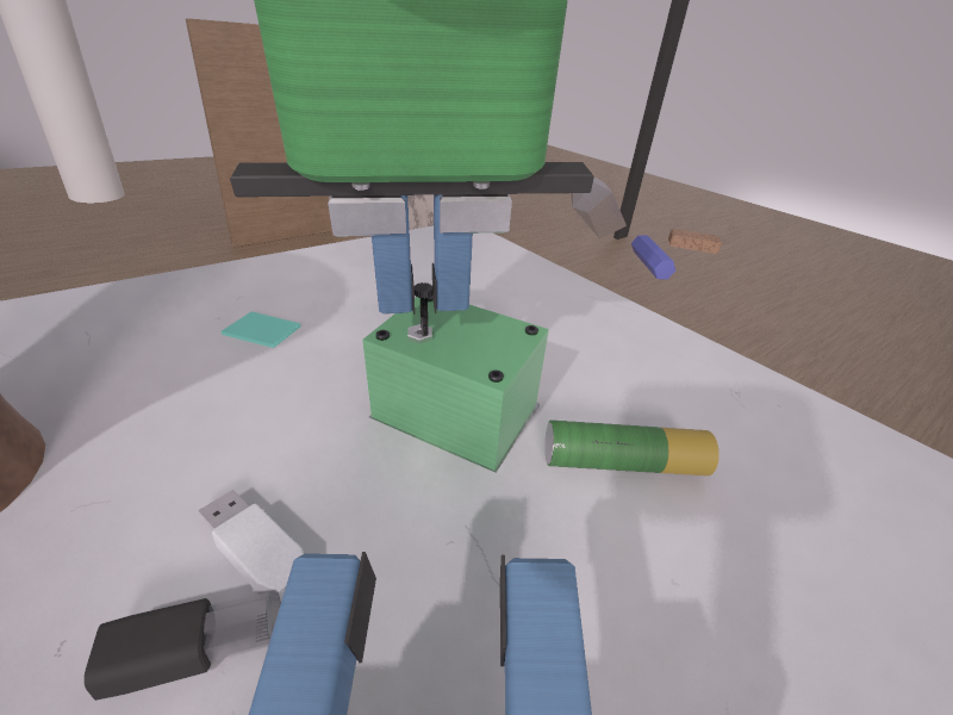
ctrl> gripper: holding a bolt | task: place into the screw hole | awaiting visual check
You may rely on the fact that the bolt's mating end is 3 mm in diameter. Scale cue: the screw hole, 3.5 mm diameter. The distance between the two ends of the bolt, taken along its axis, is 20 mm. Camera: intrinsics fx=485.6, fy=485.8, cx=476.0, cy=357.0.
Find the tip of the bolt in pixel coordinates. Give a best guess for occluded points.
(424, 333)
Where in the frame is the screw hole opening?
(420, 331)
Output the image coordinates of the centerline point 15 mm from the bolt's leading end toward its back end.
(423, 300)
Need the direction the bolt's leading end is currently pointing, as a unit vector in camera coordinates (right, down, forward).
[-0.04, 0.79, 0.61]
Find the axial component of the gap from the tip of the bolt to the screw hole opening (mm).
0.2
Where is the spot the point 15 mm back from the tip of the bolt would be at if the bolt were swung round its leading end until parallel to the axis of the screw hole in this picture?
(424, 300)
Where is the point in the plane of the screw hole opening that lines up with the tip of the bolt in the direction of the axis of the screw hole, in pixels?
(424, 334)
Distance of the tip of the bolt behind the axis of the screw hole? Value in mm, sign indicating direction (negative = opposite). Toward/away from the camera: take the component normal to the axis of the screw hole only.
-2.3
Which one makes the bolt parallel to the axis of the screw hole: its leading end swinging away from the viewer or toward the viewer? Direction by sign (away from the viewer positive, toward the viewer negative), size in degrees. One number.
0
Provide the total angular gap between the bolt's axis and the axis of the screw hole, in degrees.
1
